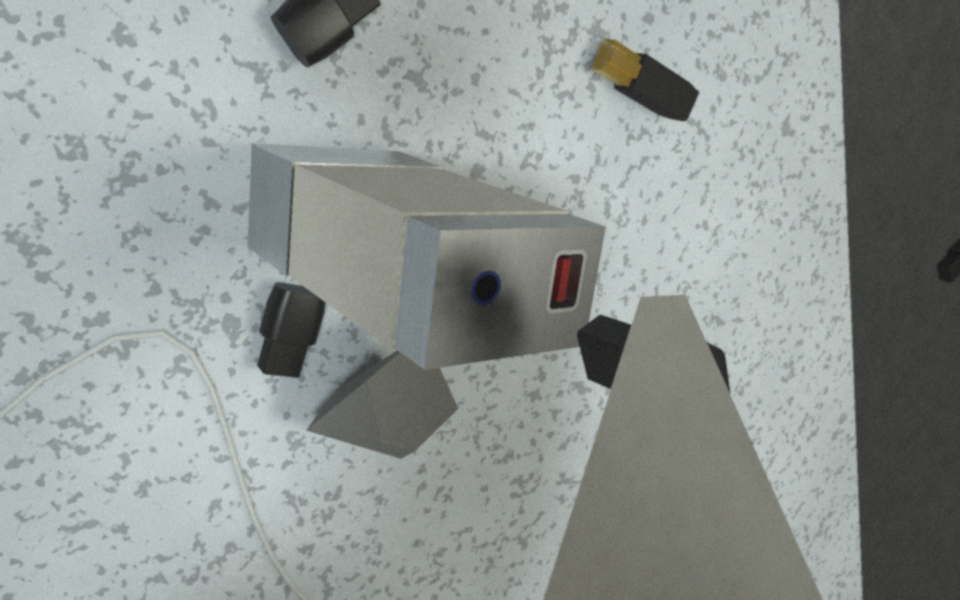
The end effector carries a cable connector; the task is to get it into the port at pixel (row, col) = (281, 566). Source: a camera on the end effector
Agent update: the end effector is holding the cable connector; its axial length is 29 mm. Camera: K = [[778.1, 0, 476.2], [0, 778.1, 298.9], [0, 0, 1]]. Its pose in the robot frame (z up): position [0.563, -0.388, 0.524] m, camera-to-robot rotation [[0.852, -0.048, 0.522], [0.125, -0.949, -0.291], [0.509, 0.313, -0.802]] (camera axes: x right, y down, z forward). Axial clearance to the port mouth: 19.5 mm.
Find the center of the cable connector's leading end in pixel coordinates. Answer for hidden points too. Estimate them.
(594, 347)
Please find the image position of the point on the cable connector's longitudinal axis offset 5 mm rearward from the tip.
(612, 353)
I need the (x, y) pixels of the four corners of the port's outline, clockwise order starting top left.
(557, 254), (584, 253), (575, 306), (548, 309)
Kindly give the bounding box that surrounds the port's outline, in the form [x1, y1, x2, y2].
[548, 253, 584, 309]
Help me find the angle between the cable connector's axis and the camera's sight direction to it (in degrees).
51
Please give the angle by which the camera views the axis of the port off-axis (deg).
46
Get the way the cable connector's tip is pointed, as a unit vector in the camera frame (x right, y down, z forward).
[-0.62, -0.23, 0.75]
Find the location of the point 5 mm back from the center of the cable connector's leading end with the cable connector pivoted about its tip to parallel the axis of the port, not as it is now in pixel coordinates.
(611, 355)
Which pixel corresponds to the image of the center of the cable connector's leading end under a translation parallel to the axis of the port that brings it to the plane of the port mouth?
(534, 316)
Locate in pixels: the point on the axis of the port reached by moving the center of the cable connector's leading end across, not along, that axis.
(627, 308)
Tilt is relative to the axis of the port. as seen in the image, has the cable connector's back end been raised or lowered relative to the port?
it's been raised.
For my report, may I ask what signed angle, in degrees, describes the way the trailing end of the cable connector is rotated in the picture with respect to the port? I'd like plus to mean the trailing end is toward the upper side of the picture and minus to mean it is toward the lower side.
+5°
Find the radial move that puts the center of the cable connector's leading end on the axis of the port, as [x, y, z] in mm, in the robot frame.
[8.0, 7.8, -0.6]
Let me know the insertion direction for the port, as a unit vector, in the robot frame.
[-0.08, 0.00, -1.00]
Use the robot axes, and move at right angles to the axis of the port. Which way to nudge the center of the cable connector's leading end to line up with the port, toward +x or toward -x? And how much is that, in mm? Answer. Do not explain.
8.0 mm +x
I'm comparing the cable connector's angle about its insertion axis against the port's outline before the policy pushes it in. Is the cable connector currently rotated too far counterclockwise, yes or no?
Yes.
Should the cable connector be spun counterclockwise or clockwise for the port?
Clockwise
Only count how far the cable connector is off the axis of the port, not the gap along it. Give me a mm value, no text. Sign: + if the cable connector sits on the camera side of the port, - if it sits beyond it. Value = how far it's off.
4.3
